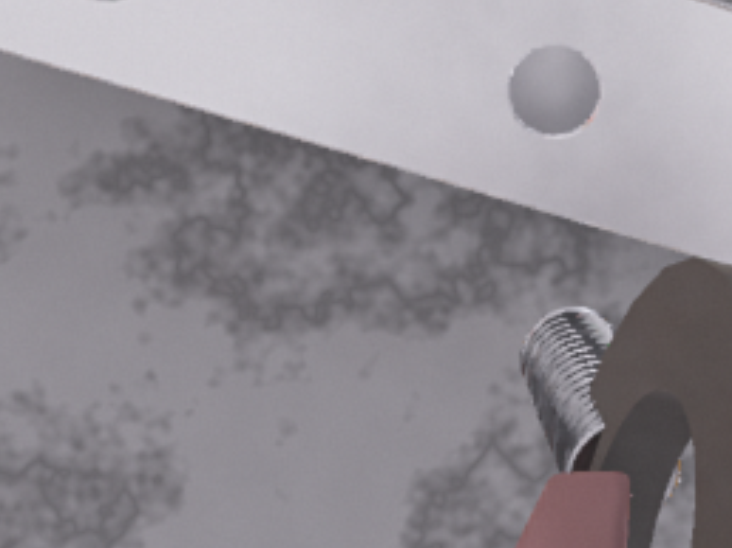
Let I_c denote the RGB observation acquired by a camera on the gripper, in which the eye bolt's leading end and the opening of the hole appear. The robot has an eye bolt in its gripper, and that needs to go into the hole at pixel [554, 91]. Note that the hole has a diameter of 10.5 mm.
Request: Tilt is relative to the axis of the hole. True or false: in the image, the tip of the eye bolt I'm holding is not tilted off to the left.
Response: False
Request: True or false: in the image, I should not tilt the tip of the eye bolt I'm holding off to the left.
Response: True
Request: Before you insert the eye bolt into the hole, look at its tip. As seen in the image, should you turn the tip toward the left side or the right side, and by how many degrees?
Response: The right side, 8 degrees
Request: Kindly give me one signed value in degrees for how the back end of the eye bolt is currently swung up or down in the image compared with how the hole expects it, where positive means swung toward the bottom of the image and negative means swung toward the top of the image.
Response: +7°
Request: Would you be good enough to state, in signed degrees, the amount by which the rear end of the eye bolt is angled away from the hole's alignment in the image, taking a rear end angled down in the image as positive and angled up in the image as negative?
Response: +7°
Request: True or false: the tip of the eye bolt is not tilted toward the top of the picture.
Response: False
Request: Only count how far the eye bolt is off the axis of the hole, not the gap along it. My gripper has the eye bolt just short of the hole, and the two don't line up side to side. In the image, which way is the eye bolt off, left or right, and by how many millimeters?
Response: Right, 0.6 mm
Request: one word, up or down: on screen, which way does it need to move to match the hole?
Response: up
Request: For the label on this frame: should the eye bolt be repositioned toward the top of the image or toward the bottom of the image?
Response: Top
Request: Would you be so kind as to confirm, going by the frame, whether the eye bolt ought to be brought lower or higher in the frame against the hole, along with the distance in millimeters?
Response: Higher, 21.8 mm
